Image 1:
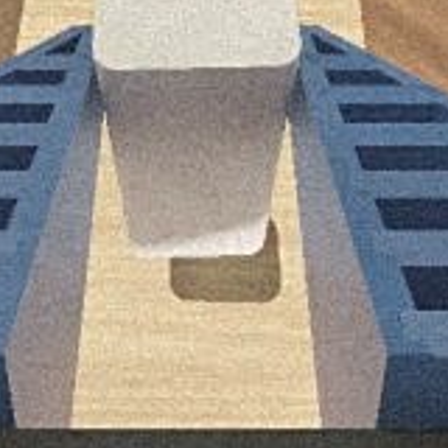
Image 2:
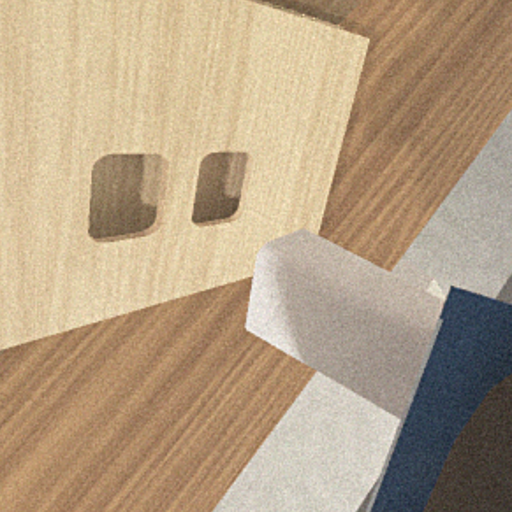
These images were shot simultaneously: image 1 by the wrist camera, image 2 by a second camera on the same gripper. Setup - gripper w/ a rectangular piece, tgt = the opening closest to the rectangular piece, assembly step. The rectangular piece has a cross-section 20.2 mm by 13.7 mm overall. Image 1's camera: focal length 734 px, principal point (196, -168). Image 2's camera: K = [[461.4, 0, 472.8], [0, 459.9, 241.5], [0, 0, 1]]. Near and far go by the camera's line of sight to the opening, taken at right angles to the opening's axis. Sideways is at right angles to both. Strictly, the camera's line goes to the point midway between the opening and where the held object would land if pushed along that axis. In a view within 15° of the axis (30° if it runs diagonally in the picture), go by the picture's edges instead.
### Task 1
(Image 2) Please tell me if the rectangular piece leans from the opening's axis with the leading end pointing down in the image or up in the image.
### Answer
down
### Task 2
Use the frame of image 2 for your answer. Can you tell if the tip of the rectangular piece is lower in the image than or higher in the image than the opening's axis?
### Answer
higher
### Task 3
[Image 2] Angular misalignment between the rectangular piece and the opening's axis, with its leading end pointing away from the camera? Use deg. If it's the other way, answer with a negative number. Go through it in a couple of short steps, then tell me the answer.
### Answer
If it were straight, the rectangular piece would be seen about 55° from end-on
It's seen about 60° from end-on
Its tail end leans 60 - 55 = 5° away from the camera, so its leading end points toward the camera
=> -5
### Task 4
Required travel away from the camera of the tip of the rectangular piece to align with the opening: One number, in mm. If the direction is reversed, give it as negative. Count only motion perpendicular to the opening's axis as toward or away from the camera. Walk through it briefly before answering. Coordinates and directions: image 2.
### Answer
Leading end at (277, 279), opening at (130, 198)
Gap along the axis ≈ 50.7 mm
Pushed straight in, it lands at (125, 172)
Its miss has a component of 22.6 px toward the camera
Scale that way ≈ 3.97 px/mm
Offset = 22.6 / 3.97 = 5.7 mm
=> +5.7
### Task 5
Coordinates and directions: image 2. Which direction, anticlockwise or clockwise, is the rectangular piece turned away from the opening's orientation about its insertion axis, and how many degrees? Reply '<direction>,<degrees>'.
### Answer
anticlockwise,3
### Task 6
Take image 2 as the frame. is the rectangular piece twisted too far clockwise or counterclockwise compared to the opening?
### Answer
counterclockwise
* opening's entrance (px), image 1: (225, 255)
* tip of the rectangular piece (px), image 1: (195, 206)
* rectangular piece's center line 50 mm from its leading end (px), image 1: (195, 32)
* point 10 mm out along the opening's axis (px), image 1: (227, 246)
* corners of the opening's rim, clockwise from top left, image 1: (171, 210), (278, 212), (282, 303), (168, 300)
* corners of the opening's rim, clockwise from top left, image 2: (92, 154), (170, 152), (160, 233), (87, 245)
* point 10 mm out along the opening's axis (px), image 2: (155, 216)
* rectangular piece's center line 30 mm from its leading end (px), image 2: (407, 350)
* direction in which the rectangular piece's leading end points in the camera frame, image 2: [-0.88, -0.42, 0.20]
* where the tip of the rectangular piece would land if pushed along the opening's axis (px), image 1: (192, 262)
